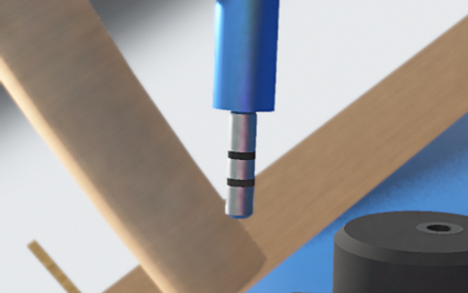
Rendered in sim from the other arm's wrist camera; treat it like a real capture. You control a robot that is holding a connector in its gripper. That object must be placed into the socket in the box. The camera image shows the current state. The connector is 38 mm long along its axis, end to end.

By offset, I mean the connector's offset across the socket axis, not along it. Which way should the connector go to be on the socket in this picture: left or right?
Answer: right
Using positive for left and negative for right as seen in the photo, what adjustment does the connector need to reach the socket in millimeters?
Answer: -27.4 mm
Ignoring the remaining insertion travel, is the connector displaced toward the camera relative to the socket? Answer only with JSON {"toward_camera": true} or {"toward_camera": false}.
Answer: {"toward_camera": true}
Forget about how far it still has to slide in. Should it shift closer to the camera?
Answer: No
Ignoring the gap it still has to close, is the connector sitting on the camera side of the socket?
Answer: Yes
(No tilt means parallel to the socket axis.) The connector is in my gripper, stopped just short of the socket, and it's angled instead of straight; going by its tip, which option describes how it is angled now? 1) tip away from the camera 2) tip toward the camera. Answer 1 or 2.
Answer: 2
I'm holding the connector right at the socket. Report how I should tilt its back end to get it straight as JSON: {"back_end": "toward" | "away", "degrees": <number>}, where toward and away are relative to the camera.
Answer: {"back_end": "toward", "degrees": 3.0}
